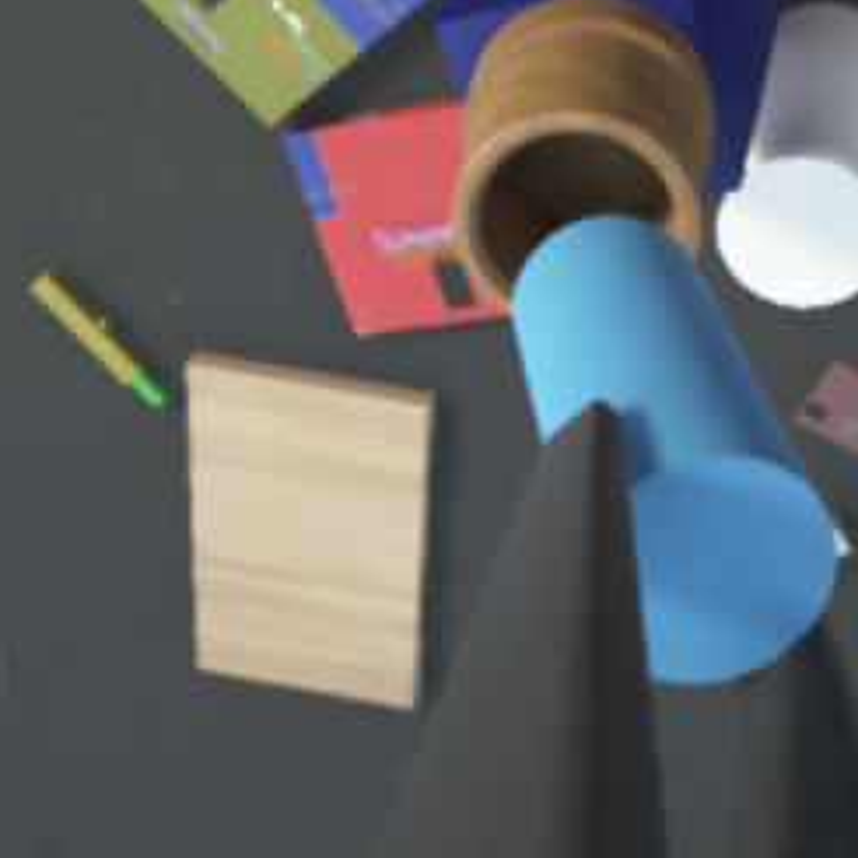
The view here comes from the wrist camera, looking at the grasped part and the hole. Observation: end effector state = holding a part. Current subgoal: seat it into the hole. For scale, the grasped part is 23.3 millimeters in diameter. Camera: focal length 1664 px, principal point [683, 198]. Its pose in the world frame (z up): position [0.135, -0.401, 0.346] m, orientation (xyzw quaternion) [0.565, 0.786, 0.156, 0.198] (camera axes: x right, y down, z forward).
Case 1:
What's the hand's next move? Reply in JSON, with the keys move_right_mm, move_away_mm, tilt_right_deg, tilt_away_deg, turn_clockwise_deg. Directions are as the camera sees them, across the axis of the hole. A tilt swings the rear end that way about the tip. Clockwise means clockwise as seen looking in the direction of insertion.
{"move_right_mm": -5.0, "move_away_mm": -3.4, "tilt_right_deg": -10, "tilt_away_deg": 7, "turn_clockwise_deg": 0}

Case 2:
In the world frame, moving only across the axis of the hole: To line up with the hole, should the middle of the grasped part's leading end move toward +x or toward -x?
-x

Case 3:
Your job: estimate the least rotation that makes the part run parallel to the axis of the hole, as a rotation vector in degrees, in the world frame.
[9, 9, 0]

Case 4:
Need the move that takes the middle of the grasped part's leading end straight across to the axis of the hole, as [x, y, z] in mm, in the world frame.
[-2.5, -5.5, 0.5]

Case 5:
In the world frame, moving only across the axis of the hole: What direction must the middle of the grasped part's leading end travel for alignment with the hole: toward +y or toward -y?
-y
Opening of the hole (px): [576, 227]
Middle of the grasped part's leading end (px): [608, 304]
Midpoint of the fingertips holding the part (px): [683, 509]
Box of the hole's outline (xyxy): [477, 137, 675, 313]
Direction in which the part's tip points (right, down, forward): [-0.19, -0.34, 0.92]
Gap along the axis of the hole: 13 mm
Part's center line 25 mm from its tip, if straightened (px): [599, 418]
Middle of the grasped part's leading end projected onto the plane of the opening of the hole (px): [612, 254]
